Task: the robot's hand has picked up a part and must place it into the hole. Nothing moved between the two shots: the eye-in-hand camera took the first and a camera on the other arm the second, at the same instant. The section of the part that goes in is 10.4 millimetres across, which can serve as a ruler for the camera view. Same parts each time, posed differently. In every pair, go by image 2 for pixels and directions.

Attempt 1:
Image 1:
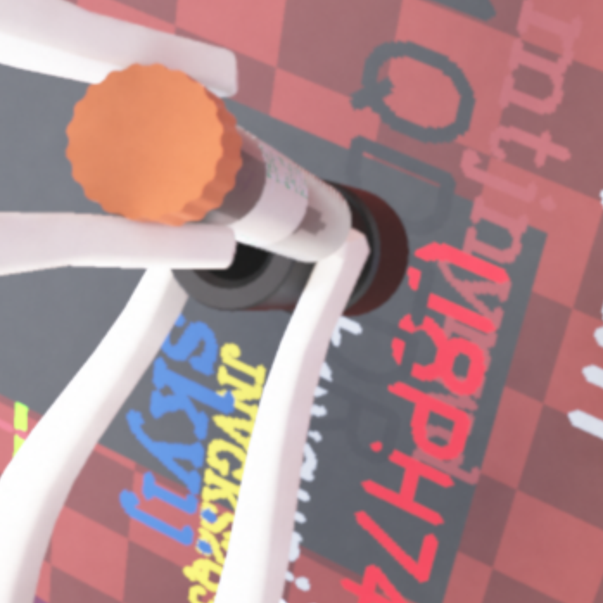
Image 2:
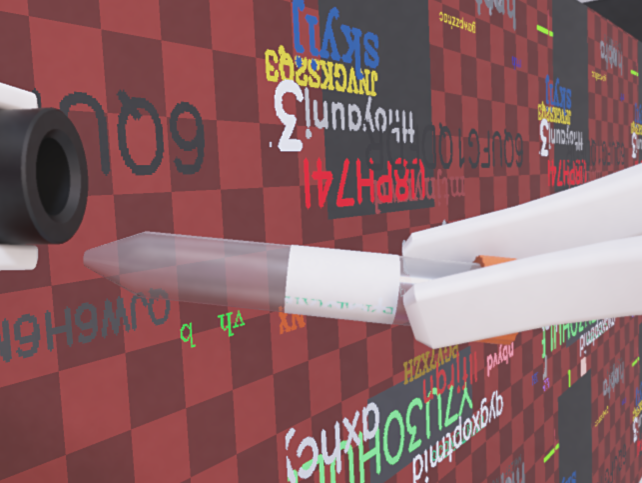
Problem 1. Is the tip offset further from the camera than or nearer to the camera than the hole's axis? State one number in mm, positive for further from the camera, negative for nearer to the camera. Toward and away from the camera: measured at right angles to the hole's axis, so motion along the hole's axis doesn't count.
7.3
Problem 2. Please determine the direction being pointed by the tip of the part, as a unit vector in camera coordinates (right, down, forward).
[-0.99, -0.10, 0.11]

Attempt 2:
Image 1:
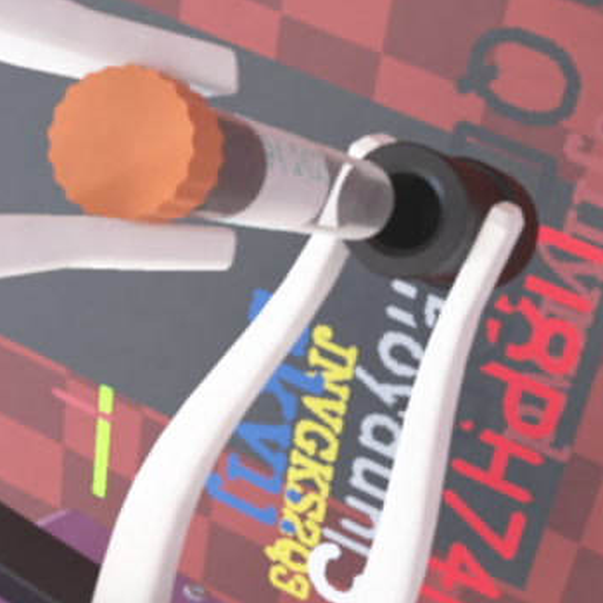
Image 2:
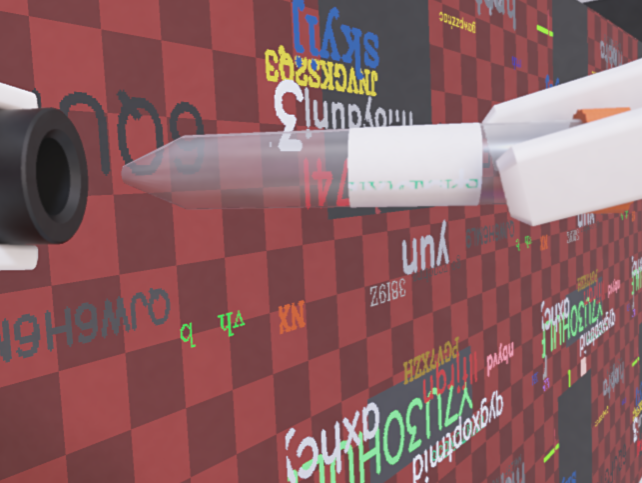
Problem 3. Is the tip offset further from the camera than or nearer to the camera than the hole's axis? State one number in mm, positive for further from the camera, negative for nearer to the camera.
0.0
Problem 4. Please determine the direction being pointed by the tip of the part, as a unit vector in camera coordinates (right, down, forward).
[-0.98, 0.00, 0.22]

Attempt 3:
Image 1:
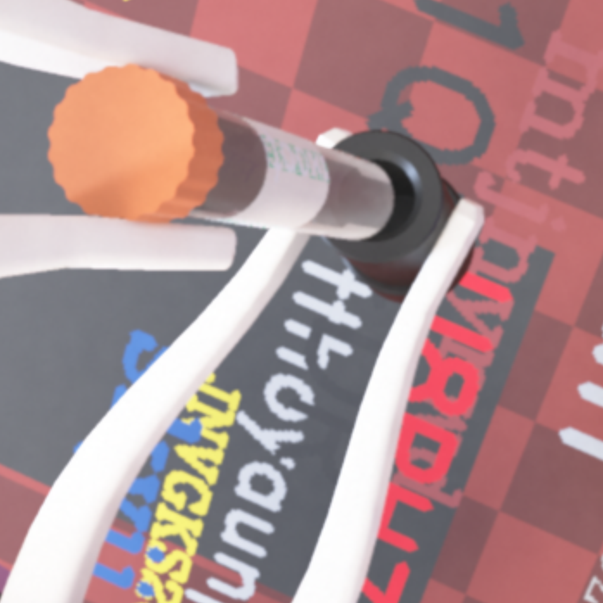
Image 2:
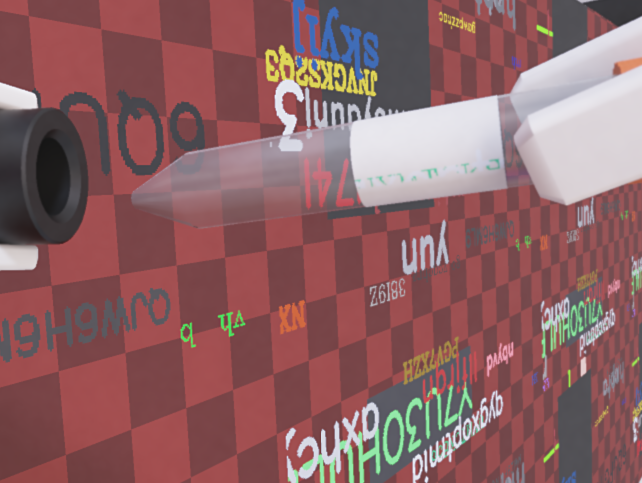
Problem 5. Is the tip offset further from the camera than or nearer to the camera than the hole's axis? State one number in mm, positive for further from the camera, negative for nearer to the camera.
-2.6
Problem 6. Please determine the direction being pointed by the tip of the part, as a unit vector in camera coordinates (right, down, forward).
[-0.92, 0.10, 0.39]

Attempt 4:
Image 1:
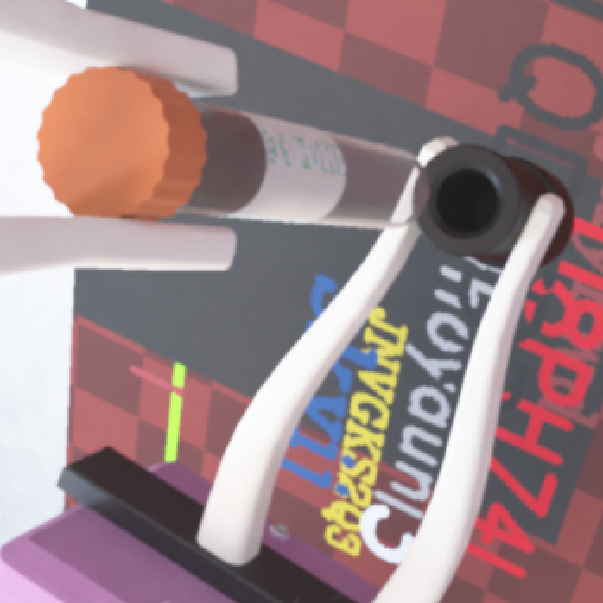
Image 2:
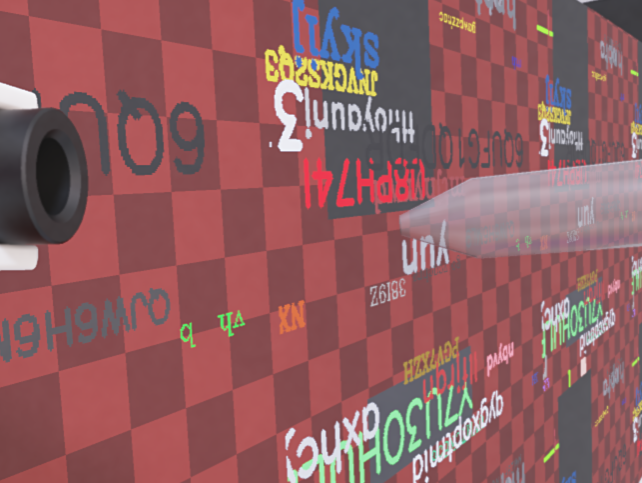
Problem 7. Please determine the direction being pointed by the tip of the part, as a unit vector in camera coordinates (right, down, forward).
[-0.95, 0.08, 0.29]

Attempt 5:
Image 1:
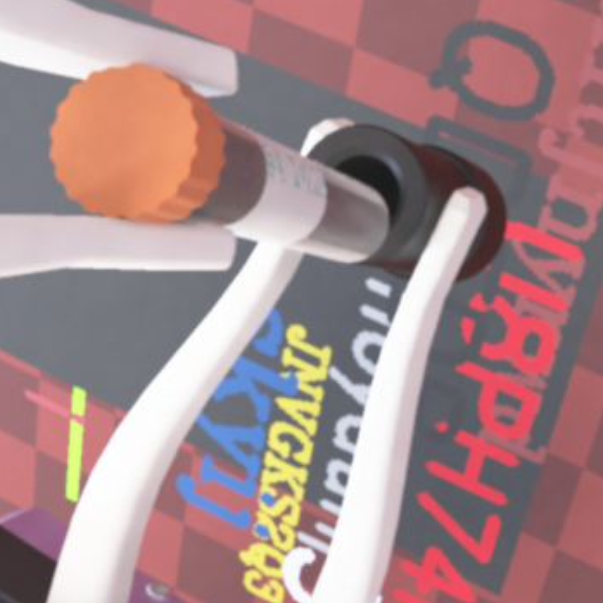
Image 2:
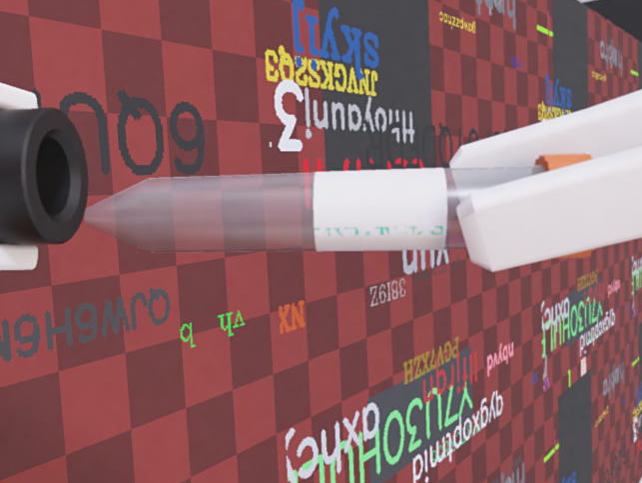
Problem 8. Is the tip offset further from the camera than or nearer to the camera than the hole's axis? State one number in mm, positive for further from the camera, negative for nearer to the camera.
-3.6
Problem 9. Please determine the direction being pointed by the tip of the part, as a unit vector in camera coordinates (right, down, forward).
[-0.98, 0.01, 0.18]
